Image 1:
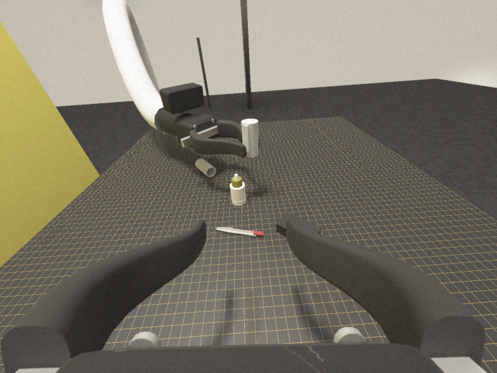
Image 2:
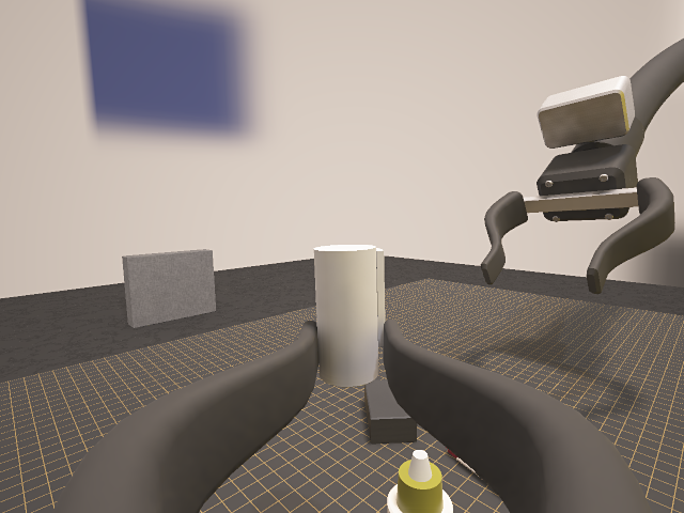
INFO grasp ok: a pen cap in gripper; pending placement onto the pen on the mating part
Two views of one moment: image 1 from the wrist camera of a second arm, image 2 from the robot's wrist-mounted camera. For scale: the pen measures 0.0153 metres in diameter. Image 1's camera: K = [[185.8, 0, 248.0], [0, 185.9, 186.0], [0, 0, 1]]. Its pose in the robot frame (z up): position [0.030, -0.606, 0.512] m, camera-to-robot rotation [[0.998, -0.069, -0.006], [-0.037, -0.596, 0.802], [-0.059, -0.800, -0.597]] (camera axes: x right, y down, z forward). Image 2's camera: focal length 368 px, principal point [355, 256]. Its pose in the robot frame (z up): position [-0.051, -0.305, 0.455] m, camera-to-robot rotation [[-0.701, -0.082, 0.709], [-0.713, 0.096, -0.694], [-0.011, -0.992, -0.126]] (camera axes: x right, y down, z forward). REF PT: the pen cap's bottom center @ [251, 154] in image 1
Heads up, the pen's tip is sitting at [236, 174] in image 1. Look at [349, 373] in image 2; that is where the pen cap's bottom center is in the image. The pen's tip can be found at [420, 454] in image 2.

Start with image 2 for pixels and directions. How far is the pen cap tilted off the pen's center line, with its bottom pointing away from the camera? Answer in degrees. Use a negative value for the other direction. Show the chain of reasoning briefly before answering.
If it were straight, the pen cap would be seen about 65° from end-on
It's seen about 65° from end-on
Its top leans 65 - 65 = 0°
Answer: 0
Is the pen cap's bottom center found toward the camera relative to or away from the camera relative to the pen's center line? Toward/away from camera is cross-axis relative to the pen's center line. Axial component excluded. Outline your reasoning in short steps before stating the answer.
Image 2: bottom at [349, 373], pen at [420, 454]
Image 1: bottom at [251, 154], pen at [236, 174]
Let g be the gap along the axis, d the offset away from image 2's camera, and s the offset to the right in image 2
s ≈ -23.3 mm
In image 2 it looks 21.7 mm out along the axis: 0.82 g + 0.57 d + 0.06 s = 21.7
In image 1 it looks 24.6 mm out along the axis: 0.84 g - 0.43 d - 0.32 s = 24.6
Solving: g = 23.7 mm, d = 6.4 mm
Answer: Away
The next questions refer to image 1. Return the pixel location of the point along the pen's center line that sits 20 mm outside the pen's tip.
[234, 161]
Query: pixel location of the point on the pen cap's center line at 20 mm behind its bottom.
[250, 139]
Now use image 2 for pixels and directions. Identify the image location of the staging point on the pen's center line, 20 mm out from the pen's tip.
[420, 395]
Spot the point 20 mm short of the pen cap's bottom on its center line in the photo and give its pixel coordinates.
[347, 315]
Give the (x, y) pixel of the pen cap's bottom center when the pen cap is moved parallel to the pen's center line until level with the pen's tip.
[349, 439]
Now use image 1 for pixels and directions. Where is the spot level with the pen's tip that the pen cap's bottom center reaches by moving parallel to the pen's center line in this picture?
[251, 169]
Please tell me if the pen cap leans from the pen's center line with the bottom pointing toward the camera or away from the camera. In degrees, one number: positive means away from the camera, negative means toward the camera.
-1
